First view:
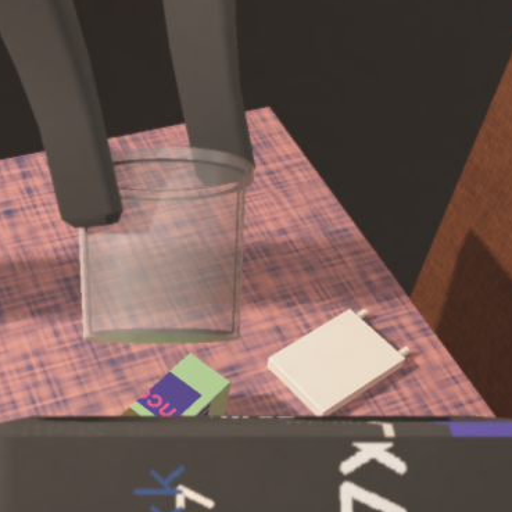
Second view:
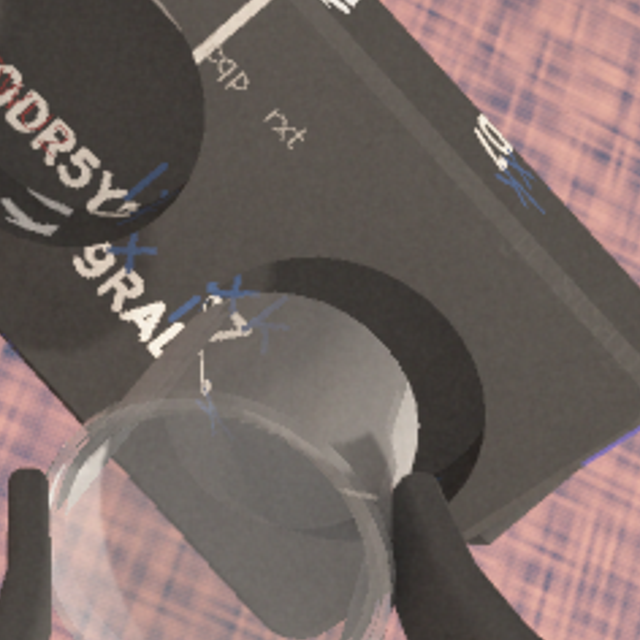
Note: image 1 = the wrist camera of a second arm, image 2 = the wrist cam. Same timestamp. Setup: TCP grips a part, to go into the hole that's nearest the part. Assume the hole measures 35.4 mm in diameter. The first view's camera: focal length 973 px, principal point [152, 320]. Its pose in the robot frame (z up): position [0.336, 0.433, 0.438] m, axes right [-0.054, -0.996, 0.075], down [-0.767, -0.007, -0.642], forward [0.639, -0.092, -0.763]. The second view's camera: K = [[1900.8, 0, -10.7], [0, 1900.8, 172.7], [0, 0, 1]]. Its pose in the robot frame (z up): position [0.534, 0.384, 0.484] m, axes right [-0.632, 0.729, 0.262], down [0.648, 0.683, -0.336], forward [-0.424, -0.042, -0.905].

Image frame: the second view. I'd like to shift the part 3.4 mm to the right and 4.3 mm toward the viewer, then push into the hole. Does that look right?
Not yet. That move goes the wrong way. Shift the part 3.4 mm to the right and 4.3 mm away from the viewer. Then slide it straight in.
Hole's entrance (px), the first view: [134, 418]
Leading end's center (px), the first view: [161, 339]
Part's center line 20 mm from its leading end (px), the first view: [161, 229]
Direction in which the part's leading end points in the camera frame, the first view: [0.00, 1.00, -0.08]
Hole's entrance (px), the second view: [325, 402]
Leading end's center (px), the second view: [284, 414]
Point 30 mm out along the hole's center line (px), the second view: [264, 532]
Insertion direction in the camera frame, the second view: [0.36, -0.33, 0.87]
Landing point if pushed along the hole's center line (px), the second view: [312, 358]
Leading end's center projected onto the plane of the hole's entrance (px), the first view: [161, 419]

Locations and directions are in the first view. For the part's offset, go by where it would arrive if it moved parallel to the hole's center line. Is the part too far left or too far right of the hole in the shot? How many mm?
Right, 4.9 mm

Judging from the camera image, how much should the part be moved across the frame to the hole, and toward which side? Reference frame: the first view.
4.9 mm toward the left
